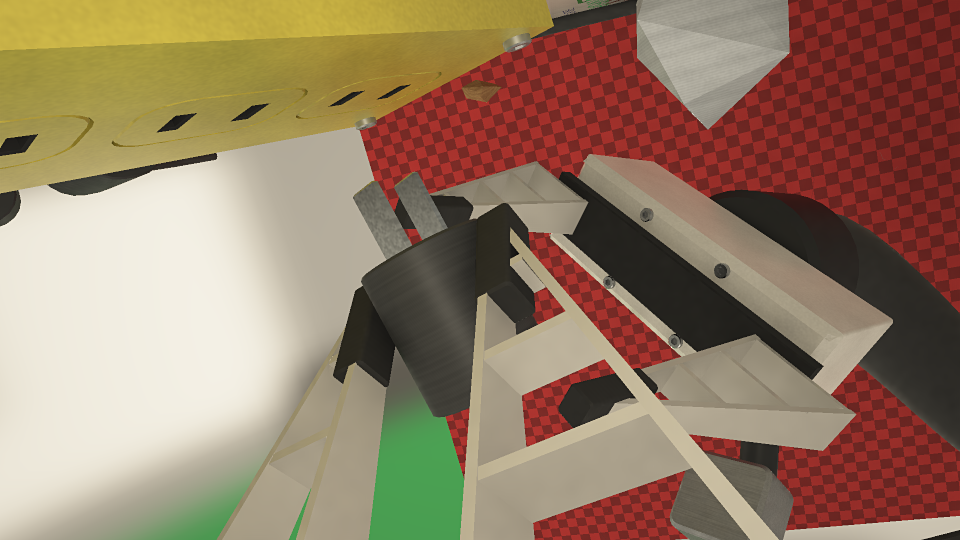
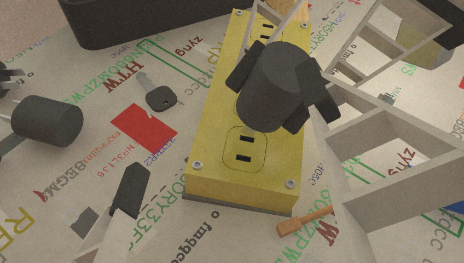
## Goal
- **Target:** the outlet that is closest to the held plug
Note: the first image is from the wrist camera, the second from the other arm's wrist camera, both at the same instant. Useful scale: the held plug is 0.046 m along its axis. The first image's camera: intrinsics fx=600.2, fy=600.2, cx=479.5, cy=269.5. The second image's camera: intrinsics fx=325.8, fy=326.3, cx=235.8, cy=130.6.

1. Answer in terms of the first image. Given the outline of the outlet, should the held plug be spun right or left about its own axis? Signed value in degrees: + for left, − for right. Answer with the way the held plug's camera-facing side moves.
8

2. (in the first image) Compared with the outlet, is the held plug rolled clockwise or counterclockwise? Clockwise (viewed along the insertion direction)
clockwise

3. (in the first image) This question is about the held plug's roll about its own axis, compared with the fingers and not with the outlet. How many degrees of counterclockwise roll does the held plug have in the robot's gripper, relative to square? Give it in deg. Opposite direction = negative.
14

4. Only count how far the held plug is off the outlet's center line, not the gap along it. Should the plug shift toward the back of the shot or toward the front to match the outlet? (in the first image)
Toward the back

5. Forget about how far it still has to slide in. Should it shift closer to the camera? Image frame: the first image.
No

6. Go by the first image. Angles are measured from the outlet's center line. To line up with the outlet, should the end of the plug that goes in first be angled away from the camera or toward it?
toward

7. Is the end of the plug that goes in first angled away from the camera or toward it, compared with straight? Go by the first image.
away

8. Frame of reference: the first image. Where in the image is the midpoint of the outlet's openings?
(370, 95)

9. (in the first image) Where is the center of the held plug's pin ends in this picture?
(385, 182)

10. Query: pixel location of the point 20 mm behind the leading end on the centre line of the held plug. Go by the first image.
(432, 269)

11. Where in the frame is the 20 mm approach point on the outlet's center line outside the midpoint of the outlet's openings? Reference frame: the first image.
(404, 189)

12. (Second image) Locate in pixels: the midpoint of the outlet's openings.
(245, 148)

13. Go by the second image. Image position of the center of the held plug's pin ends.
(250, 124)

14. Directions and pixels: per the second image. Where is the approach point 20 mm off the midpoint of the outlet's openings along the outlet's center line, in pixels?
(249, 127)

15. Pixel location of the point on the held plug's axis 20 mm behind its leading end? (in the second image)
(264, 102)

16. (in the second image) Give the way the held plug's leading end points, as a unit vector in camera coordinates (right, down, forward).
[-0.31, 0.49, 0.81]

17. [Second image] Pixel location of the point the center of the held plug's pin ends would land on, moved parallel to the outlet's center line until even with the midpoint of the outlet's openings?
(245, 142)

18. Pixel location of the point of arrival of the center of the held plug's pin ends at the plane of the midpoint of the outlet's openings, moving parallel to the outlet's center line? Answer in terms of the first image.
(354, 97)
